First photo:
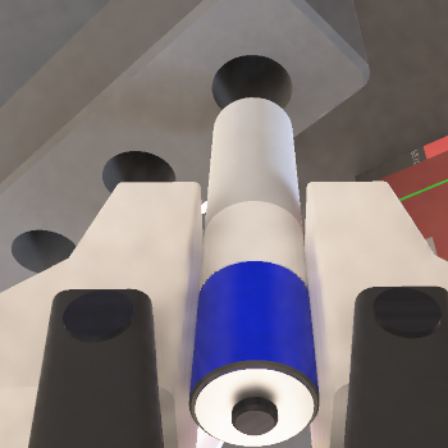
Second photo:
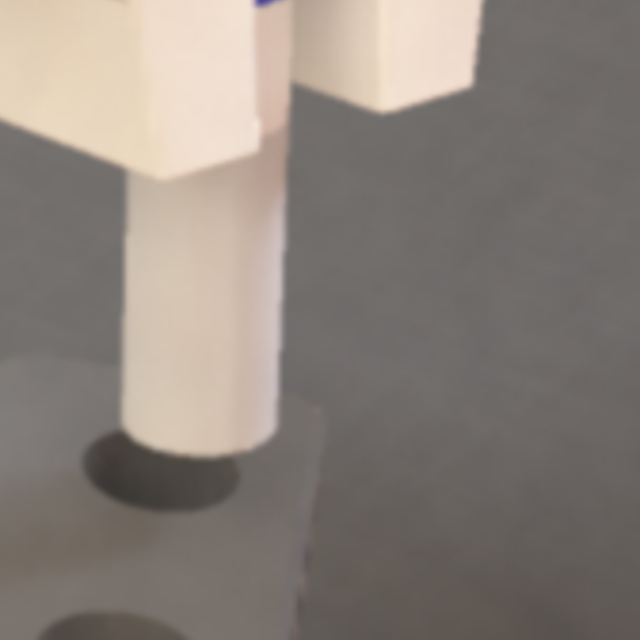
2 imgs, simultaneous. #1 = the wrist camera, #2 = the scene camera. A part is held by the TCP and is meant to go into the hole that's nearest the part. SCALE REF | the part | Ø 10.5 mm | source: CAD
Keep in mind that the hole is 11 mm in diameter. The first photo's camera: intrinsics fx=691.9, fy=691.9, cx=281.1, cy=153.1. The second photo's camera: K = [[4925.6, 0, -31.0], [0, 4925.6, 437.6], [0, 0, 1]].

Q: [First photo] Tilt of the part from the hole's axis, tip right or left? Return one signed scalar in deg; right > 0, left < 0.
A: -0.2

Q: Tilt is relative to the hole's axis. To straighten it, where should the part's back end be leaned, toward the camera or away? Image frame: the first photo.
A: It should be leaned away from the camera.

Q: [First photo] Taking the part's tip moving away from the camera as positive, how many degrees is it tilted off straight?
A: 7.8°

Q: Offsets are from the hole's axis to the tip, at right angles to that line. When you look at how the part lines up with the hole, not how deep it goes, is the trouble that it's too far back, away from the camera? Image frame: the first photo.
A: Yes

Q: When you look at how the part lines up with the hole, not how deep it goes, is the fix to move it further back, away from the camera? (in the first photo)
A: No

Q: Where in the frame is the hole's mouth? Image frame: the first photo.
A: [252, 89]

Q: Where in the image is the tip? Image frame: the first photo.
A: [253, 131]

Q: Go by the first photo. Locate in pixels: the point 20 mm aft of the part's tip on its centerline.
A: [253, 223]

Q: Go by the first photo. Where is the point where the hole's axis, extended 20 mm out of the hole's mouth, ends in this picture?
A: [252, 189]

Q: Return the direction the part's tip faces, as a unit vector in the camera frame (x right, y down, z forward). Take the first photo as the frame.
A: [-0.04, -0.53, 0.85]

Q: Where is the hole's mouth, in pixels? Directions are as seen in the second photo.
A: [160, 469]

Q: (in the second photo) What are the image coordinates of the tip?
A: [199, 426]

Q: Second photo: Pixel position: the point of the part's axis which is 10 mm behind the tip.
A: [203, 292]

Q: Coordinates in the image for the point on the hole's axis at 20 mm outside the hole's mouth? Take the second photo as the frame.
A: [193, 218]

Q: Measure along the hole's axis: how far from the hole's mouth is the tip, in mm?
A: 5 mm

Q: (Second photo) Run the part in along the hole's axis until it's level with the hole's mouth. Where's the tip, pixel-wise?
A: [190, 490]

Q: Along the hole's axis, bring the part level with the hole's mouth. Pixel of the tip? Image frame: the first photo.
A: [253, 107]
